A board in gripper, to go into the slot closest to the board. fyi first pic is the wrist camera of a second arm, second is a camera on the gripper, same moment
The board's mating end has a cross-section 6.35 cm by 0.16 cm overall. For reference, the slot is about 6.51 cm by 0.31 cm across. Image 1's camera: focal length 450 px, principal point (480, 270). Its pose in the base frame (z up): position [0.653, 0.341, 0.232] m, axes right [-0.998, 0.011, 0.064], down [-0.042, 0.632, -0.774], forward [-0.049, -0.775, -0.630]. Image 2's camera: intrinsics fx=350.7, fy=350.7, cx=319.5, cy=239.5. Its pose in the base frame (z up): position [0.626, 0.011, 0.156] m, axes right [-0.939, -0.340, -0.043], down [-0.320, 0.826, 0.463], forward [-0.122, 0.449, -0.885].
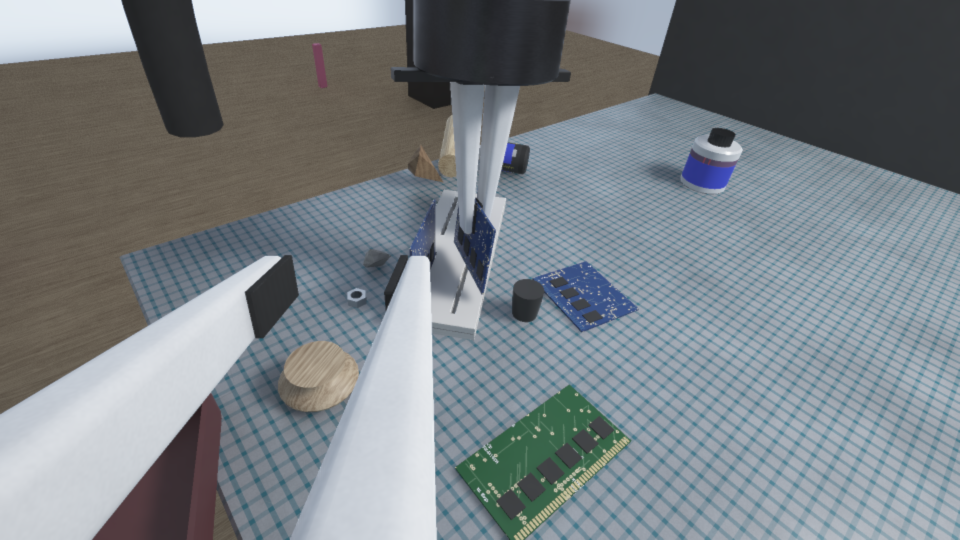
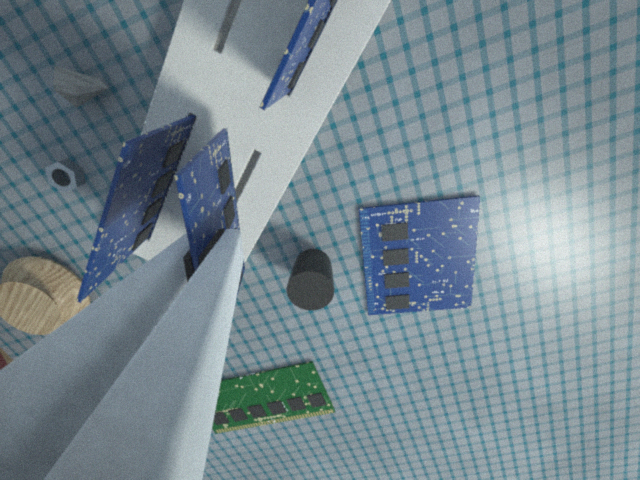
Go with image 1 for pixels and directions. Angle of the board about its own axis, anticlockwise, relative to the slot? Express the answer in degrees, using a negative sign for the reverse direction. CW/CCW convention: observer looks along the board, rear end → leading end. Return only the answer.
30
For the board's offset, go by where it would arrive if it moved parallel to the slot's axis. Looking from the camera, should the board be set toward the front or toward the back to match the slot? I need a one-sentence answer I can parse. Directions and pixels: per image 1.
It should be set toward the front.
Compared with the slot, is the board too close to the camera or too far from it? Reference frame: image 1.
Too far
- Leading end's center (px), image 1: (467, 266)
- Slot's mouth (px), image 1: (461, 283)
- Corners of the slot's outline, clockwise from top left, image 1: (467, 256), (471, 257), (454, 313), (450, 312)
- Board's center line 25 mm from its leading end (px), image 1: (471, 239)
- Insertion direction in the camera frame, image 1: [-0.06, 0.77, 0.63]
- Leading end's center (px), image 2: (235, 205)
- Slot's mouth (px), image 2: (226, 213)
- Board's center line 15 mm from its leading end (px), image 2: (228, 221)
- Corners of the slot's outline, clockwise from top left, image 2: (253, 149), (260, 153), (204, 267), (198, 264)
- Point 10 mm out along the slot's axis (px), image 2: (220, 222)
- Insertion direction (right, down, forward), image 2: [0.04, -0.46, 0.89]
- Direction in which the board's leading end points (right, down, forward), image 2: [-0.03, -0.48, 0.87]
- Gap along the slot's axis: 8.4 mm
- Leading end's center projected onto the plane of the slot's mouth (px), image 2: (240, 198)
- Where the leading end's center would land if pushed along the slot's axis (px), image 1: (467, 275)
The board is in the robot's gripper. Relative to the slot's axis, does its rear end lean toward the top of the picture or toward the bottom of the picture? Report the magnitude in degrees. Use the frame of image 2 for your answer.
Down, 1°
